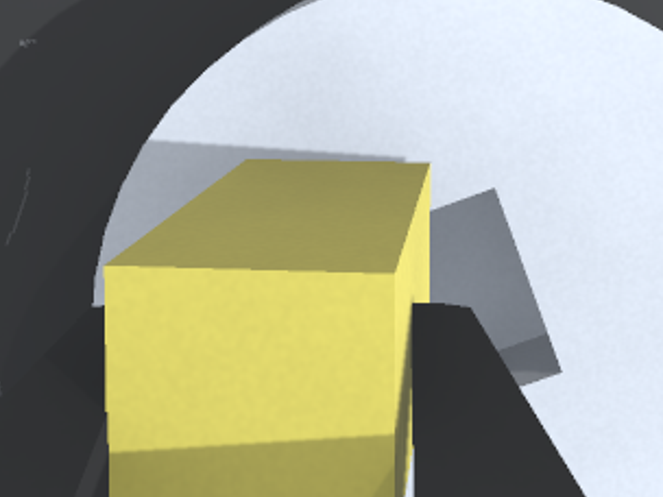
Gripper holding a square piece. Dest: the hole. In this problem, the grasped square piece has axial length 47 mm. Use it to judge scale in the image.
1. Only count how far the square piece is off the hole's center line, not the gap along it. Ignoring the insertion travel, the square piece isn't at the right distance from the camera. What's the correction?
Move it farther from the camera.

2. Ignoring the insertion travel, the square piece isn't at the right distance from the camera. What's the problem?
It's too close to the camera.

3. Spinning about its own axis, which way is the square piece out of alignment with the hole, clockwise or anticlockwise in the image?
It's out clockwise.

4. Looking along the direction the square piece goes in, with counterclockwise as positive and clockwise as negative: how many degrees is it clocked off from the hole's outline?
-20°

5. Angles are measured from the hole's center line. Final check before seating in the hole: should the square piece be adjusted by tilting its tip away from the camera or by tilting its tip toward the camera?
It should be adjusted by tilting its tip 3° toward the camera.

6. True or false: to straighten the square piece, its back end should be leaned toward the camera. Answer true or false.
false

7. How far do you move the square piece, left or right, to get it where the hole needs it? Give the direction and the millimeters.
12.2 mm right

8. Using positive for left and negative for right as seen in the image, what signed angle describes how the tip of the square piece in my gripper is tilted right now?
-5°

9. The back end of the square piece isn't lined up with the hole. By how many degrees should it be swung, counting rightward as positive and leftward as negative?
+5°
